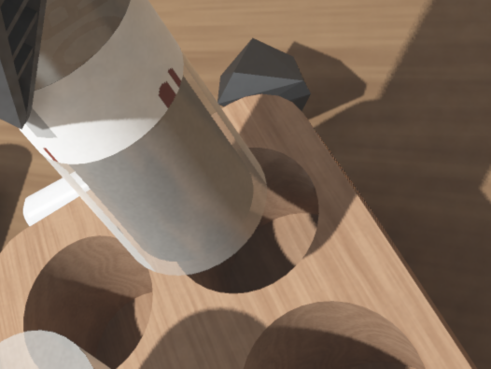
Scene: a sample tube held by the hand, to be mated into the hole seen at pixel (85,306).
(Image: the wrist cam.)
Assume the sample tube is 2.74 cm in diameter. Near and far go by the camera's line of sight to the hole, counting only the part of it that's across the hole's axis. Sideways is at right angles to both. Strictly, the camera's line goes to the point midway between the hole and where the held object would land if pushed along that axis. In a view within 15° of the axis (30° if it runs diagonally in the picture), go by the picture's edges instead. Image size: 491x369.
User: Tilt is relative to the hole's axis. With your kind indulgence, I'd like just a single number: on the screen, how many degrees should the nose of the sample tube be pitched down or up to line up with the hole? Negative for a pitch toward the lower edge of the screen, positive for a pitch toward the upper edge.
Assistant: +5°

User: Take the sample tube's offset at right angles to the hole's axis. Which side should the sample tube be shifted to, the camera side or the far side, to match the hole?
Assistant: The far side, 19.0 mm.

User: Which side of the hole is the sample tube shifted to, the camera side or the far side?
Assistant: The camera side, 19.0 mm.

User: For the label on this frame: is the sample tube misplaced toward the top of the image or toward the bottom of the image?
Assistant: Top

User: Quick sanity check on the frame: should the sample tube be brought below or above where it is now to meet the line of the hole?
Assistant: Below

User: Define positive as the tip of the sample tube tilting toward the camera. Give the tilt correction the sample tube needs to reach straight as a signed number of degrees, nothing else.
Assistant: -4
